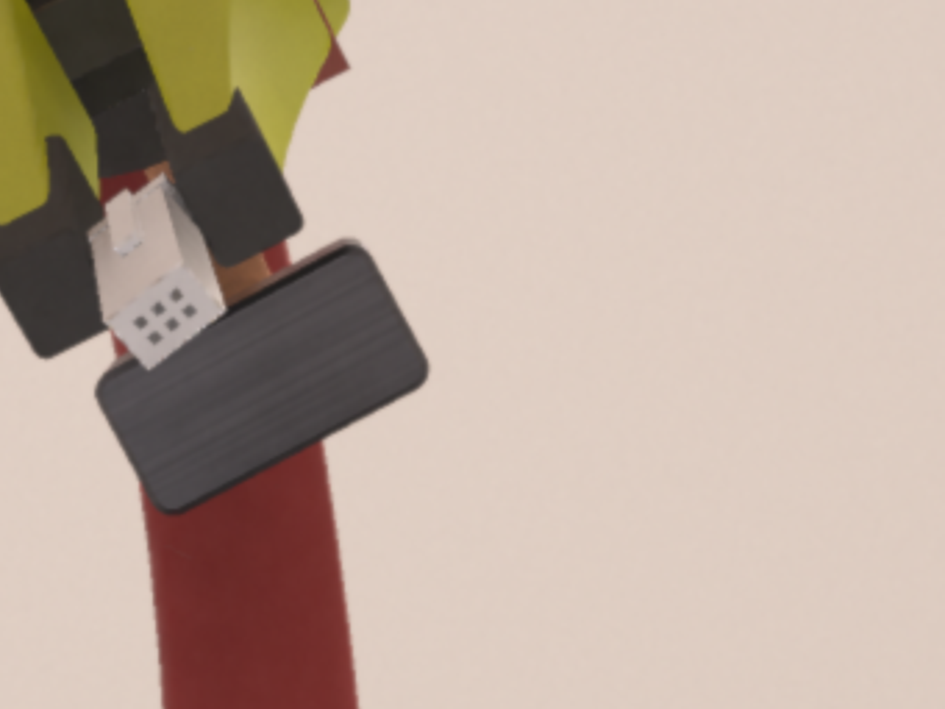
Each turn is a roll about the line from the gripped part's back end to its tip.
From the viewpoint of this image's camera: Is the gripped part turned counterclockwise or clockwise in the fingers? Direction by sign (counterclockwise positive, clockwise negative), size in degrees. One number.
12
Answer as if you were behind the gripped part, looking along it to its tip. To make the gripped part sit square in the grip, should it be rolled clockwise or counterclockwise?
Counterclockwise
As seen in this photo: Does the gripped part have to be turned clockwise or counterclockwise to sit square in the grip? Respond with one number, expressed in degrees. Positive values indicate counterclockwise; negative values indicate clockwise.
-12
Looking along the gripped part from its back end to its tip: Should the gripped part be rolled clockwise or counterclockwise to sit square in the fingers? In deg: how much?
Counterclockwise, 12°
